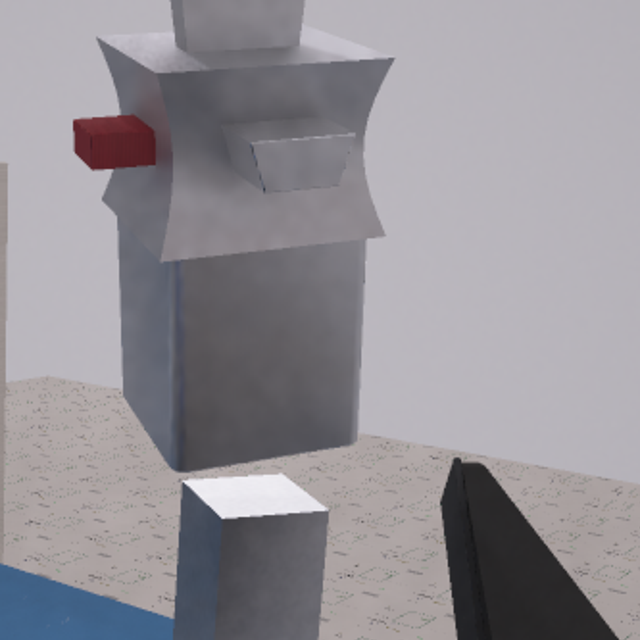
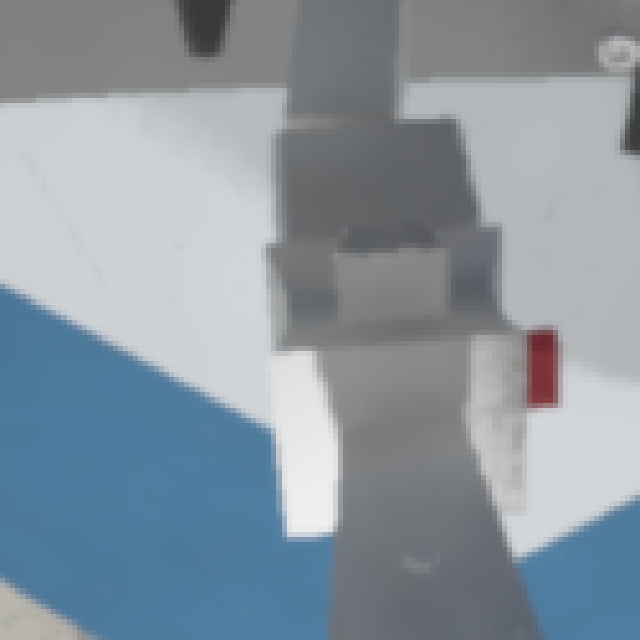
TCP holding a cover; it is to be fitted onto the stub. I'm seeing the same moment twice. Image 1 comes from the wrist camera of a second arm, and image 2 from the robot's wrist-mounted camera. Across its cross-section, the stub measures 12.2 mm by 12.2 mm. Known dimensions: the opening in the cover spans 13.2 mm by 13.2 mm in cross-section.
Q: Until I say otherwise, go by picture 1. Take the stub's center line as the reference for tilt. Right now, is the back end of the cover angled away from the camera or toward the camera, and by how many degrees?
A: Toward the camera, 10.5 degrees

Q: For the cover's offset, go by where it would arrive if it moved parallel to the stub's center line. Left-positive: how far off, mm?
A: 2 mm

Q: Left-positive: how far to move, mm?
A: -2 mm

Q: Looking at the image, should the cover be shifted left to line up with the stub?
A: No

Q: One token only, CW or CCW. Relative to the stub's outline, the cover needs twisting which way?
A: CCW

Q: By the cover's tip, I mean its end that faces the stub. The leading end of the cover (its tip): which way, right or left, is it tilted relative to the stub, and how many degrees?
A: Right, 3.2°

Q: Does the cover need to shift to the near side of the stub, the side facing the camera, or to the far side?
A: far

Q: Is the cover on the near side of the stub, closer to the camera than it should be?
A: Yes
